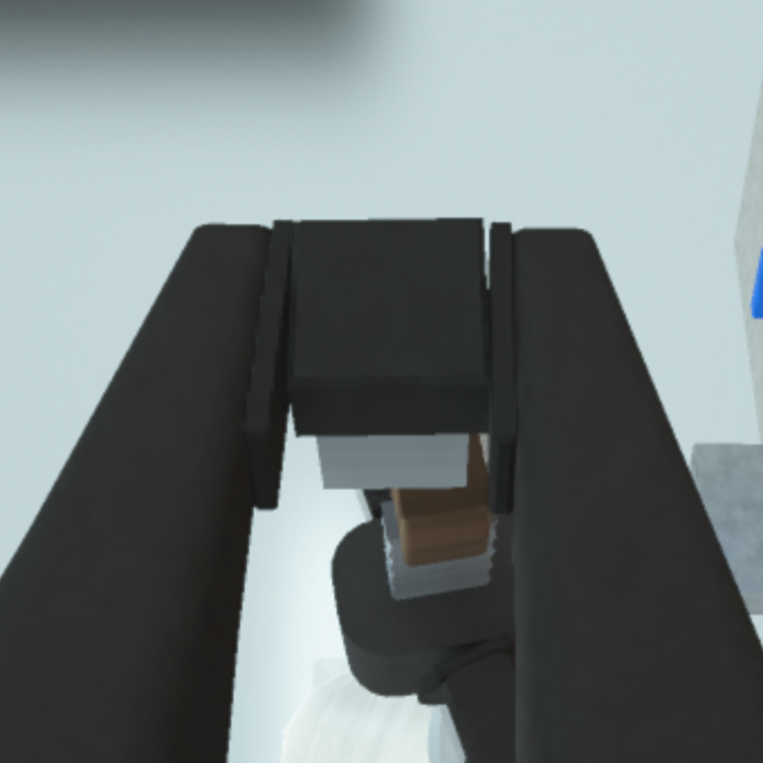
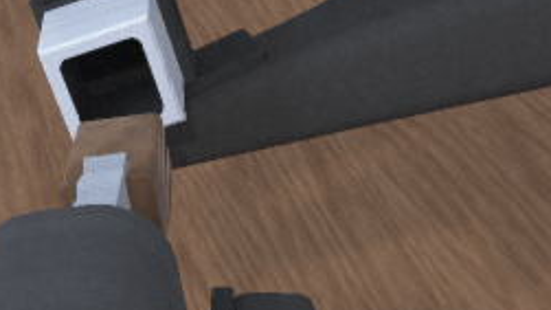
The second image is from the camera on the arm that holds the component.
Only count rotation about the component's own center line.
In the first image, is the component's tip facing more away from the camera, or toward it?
toward
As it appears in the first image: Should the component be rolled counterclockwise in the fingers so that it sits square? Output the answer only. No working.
yes
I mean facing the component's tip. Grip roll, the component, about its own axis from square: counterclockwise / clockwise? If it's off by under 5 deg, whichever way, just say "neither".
clockwise
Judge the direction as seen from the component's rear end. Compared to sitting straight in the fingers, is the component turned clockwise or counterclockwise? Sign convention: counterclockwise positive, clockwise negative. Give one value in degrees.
11
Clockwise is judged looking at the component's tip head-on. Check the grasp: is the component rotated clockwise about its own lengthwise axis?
yes
